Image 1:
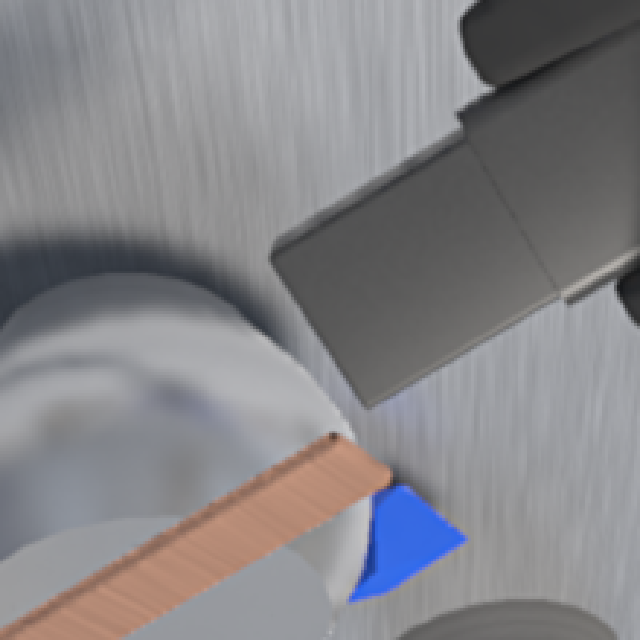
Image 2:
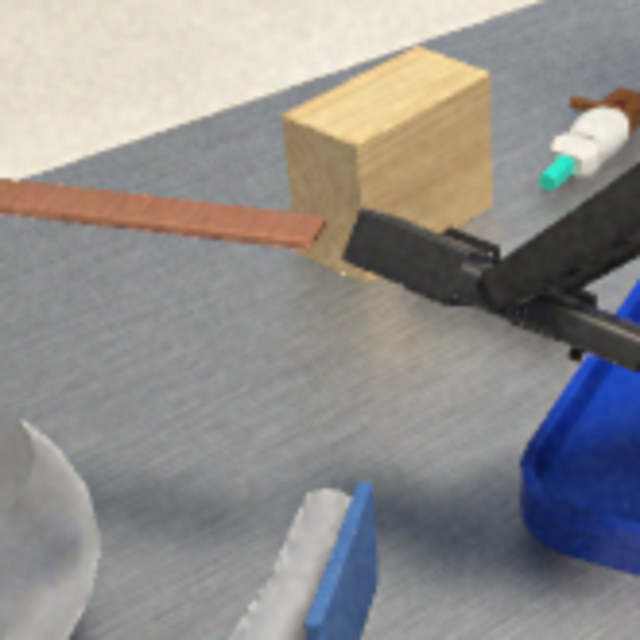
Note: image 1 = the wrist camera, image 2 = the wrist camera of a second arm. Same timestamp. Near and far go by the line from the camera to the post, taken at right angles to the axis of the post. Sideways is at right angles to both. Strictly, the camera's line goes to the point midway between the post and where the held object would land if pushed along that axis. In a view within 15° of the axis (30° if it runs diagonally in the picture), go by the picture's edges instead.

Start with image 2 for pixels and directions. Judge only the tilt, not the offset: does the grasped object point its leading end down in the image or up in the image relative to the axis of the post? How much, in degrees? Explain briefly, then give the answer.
Leading end at (366, 236)
30 mm back along its center line: (528, 303)
If it were straight, that would be at (542, 257)
The difference has a component of 47.1 px down in the image
At about 6.07 px/mm, that's 47.1 / 6.07 = 7.8 mm
Its rear end leans asin(7.8 / 30) = 15° that way, so its leading end points up in the image
So: up, 15°
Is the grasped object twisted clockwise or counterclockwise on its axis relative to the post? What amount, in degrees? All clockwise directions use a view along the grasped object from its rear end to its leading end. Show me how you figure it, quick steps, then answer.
Across its leading end, its midline runs from (356, 262) to (376, 210)
Matched to the post, that would run from (363, 258) to (369, 213)
So it's rolled about 34° clockwise
So: clockwise, 34°
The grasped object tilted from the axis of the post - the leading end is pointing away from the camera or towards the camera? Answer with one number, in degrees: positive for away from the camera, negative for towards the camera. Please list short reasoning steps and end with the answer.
If it were straight, the grasped object would be seen about 74° from end-on
It's seen about 71° from end-on
Its rear end leans 74 - 71 = 3° towards the camera, so its leading end points away from the camera
So: 3
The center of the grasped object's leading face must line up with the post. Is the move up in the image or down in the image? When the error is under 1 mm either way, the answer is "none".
none
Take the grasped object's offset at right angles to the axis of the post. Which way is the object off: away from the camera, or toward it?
away
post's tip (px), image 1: (364, 455)
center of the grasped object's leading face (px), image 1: (319, 325)
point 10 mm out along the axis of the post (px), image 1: (452, 404)
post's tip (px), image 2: (318, 233)
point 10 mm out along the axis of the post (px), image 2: (379, 240)
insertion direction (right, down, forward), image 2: [-0.99, -0.12, 0.10]
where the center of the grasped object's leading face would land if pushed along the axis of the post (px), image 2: (341, 233)
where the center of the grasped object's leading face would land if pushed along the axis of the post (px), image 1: (282, 348)
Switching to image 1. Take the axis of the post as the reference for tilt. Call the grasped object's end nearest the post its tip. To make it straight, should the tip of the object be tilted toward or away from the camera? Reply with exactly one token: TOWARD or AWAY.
AWAY
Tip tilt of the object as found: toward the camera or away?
As found, the tip is tilted 15° toward the camera.
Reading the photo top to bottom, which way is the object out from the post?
Toward the top
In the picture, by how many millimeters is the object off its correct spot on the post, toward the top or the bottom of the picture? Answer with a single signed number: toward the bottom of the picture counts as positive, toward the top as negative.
-11.9 mm
